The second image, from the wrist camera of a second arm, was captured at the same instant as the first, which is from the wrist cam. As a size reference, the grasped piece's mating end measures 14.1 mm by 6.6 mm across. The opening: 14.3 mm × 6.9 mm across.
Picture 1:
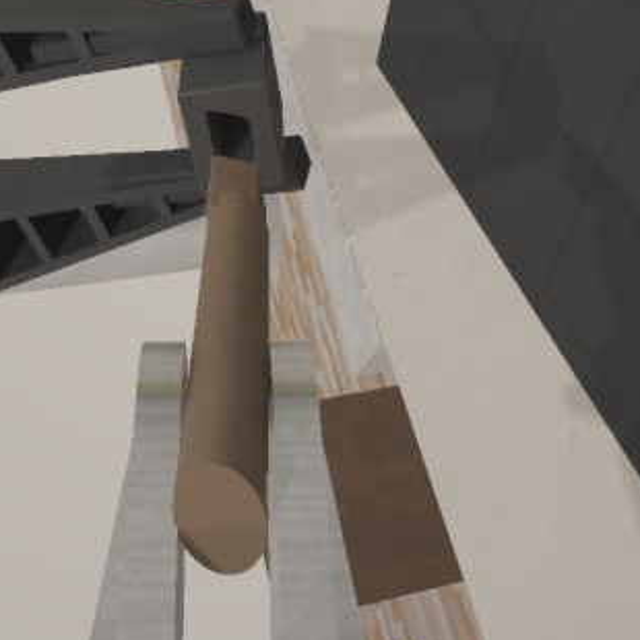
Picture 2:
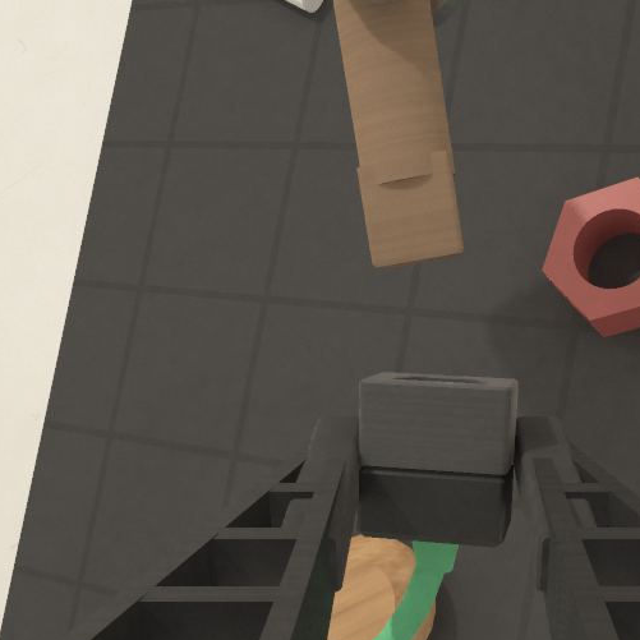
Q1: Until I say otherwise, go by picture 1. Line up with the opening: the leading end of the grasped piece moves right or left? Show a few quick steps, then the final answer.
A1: Tip at (241, 192), opening at (233, 142)
Gap along the axis ≈ 17.6 mm
Pushed straight in, it lands at (242, 121)
Its miss has a component of 8.4 px right
Scale that way ≈ 6.03 px/mm
Offset = 8.4 / 6.03 = 1.4 mm
Answer: left

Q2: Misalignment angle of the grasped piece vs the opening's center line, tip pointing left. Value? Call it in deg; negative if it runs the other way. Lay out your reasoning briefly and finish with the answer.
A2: Tip at (241, 192)
50 mm back along its center line: (224, 447)
If it were straight, that would be at (237, 510)
The difference has a component of 13.3 px left
At about 9.77 px/mm, that's 13.3 / 9.77 = 1.4 mm
Its back end leans asin(1.4 / 50) = 2° that way, so its tip points right
Answer: -2

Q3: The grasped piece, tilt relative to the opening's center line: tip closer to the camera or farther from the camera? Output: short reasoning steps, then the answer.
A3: If it were straight, the grasped piece would be seen about 42° from end-on
It's seen about 30° from end-on
Its back end leans 42 - 30 = 12° closer to the camera, so its tip points farther from the camera
Answer: farther

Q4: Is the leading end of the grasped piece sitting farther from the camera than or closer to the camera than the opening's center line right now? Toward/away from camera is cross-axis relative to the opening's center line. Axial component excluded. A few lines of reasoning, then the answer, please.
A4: Picture 1: tip at (241, 192), opening at (233, 142)
Picture 2: tip at (421, 261), opening at (441, 379)
Let g be the gap along the axis, d the offset away from picture 1's camera, and s the offset to the right in picture 1
s ≈ 1.4 mm
In picture 1 it looks 7.4 mm out along the axis: 0.62 g + 0.78 d - 0.01 s = 7.4
In picture 2 it looks 17.8 mm out along the axis: 1.0 g - 0.03 d + 0.09 s = 17.8
Solving: g = 17.5 mm, d = -4.4 mm
Answer: closer
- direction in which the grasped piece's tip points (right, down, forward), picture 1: [0.05, -0.42, 0.91]
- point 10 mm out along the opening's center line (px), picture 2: (444, 313)
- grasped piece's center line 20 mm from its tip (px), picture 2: (400, 126)
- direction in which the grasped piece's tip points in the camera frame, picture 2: [0.15, 0.98, 0.14]
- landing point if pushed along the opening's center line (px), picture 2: (417, 376)
